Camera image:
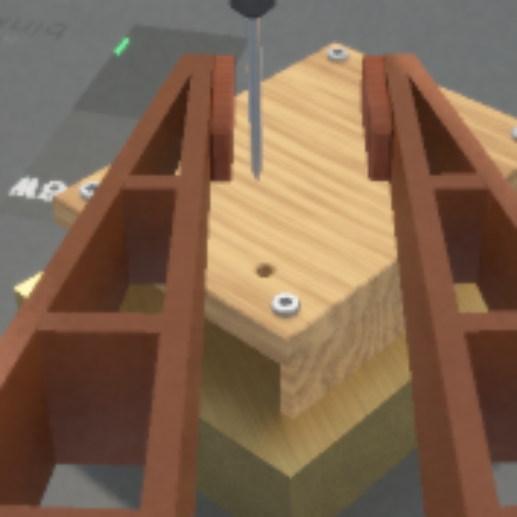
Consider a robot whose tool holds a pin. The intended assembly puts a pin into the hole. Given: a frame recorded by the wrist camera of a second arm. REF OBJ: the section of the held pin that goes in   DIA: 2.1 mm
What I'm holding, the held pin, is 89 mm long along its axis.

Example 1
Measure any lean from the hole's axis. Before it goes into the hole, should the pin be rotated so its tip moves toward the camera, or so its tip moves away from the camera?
It should be rotated so its tip moves toward the camera.

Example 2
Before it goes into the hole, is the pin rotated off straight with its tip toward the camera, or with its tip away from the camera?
It's rotated with its tip away from the camera.

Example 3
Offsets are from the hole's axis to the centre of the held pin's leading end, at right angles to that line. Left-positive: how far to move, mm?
-1.1 mm

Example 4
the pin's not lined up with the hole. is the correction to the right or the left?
to the right

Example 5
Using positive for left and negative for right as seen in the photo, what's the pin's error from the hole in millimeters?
+1.1 mm

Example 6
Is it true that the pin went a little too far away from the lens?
No

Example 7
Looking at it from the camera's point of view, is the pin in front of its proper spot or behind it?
front
